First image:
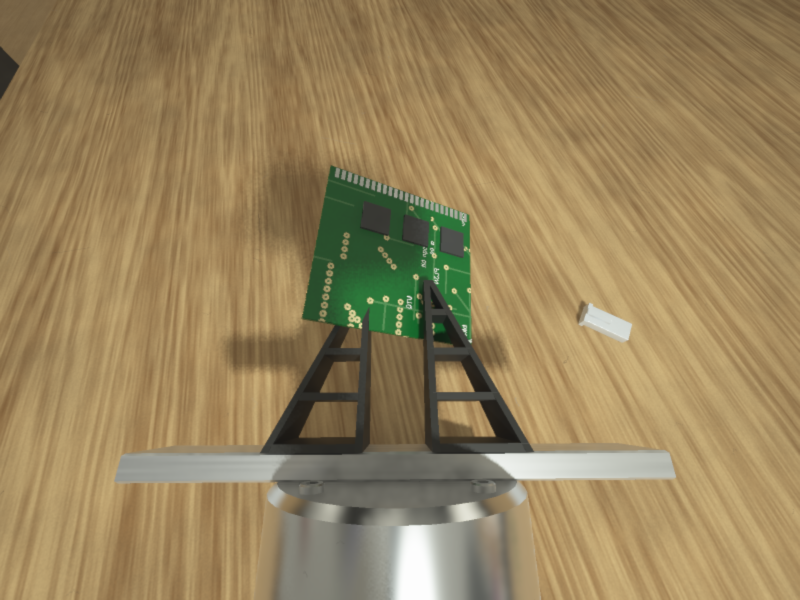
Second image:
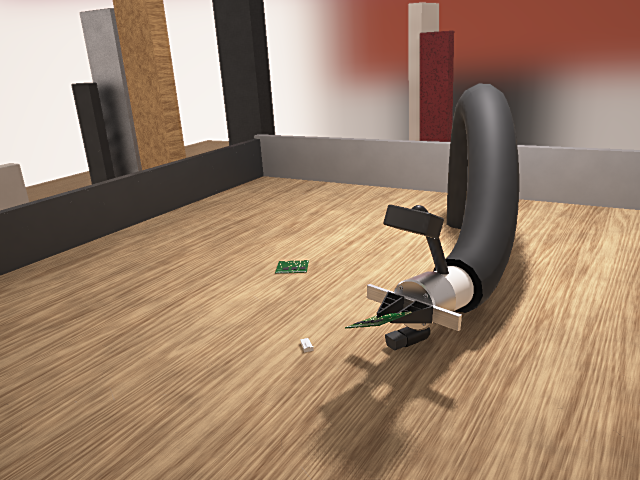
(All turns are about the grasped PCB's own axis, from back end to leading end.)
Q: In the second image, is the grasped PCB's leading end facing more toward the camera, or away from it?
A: Toward
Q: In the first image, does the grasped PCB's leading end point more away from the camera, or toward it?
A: Away
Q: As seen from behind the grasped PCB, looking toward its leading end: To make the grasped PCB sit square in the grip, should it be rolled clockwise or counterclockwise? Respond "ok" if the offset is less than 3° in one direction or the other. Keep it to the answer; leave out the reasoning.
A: Counterclockwise
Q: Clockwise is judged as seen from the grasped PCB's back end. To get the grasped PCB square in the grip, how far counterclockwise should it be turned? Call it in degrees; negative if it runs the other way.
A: 23
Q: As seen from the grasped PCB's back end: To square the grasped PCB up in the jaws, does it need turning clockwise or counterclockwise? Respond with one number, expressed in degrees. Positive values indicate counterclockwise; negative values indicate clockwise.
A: 23
